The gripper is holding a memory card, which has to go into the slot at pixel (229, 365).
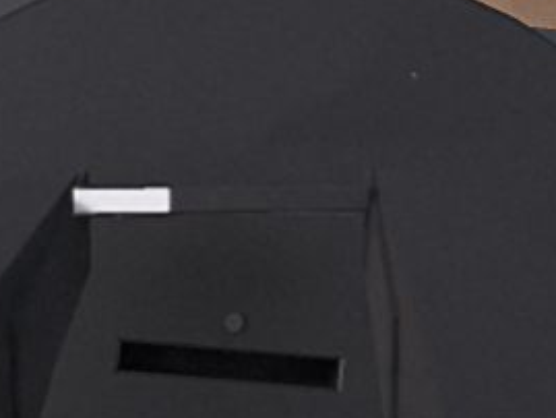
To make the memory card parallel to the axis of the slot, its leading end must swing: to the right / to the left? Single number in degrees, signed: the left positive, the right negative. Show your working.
Leading end at [237, 204]
30 mm back along its center line: [223, 200]
If it were straight, that would be at [245, 184]
The difference has a component of 22.3 px to the left
At about 12.22 px/mm, that's 22.3 / 12.22 = 1.8 mm
Its tail end leans asin(1.8 / 30) = 3° that way, so its leading end points to the right
Answer: 3
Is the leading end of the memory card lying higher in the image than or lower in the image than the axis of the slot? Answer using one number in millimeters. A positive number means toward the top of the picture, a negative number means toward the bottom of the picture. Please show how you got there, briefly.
Leading end at [237, 204], slot at [229, 365]
Gap along the axis ≈ 19.6 mm
Pushed straight in, it lands at [233, 213]
Its miss has a component of 151.9 px toward the top of the picture
Scale that way ≈ 8.85 px/mm
Offset = 151.9 / 8.85 = 17.2 mm
Answer: 17.2
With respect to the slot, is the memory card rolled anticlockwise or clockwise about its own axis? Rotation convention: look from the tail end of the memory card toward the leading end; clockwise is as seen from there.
anticlockwise
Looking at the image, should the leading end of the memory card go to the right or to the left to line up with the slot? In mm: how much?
0.2 mm left
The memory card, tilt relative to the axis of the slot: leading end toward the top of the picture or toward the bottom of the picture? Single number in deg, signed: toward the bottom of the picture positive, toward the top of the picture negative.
-2
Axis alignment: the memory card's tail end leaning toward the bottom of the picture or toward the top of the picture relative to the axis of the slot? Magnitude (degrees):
2° down
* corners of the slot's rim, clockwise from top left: [120, 341], [340, 360], [337, 389], [117, 370]
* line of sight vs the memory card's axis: 2°
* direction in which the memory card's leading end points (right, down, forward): [-0.05, 0.13, 0.99]
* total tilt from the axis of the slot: 4°
